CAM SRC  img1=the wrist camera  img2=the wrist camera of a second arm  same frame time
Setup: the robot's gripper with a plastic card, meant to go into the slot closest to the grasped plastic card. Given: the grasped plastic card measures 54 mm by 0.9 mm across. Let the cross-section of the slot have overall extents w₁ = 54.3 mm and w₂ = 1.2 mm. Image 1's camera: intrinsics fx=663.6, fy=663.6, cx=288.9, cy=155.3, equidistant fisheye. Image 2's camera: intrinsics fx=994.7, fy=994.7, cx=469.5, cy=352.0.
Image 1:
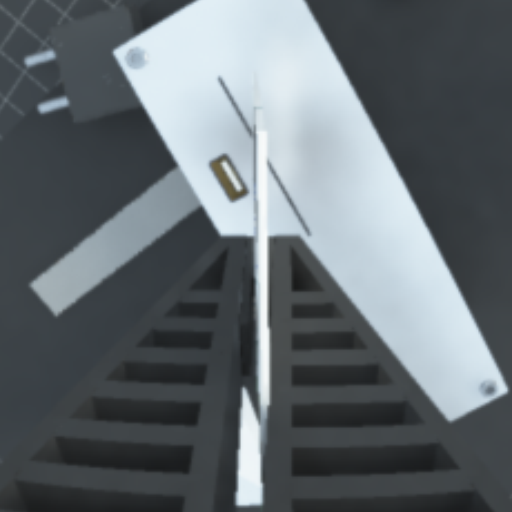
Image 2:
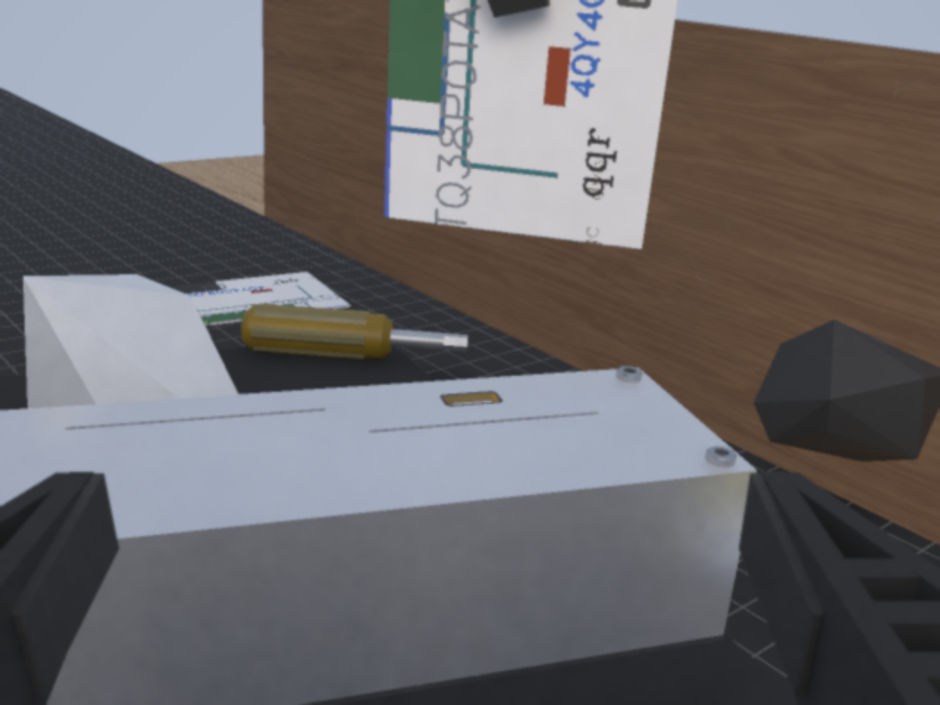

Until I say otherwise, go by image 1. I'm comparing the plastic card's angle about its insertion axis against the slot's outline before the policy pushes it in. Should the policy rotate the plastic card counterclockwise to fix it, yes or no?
Yes.
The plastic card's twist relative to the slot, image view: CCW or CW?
CW
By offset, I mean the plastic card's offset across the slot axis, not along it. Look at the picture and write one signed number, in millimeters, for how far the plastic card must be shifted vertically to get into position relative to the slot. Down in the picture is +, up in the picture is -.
+1.2 mm
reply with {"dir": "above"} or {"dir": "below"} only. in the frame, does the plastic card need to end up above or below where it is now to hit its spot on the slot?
{"dir": "below"}
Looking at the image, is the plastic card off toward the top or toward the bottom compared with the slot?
It's off toward the top of the image.
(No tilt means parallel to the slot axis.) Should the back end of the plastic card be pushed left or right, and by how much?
Left, 3.4°
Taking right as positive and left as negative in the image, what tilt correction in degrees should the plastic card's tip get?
3.4°
